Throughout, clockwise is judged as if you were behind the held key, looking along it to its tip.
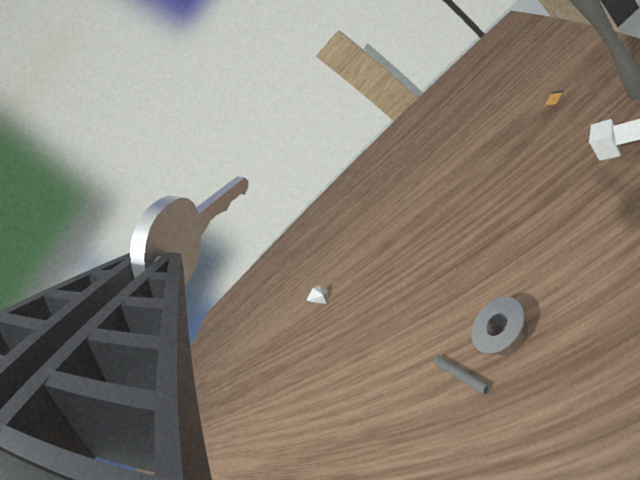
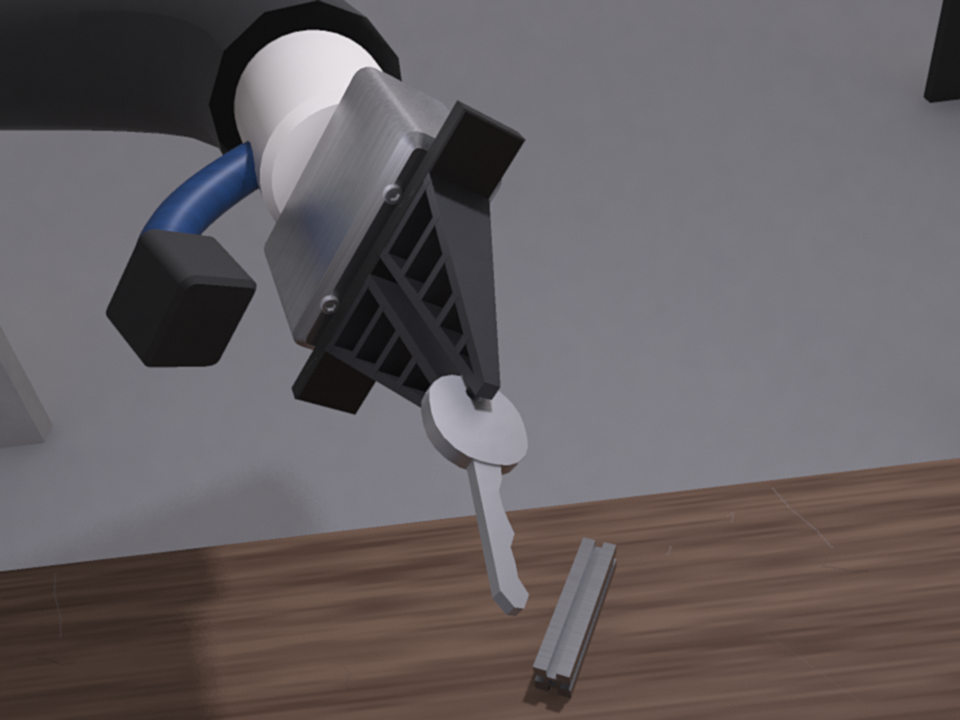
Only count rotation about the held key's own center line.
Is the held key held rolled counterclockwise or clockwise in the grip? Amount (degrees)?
clockwise, 5 deg
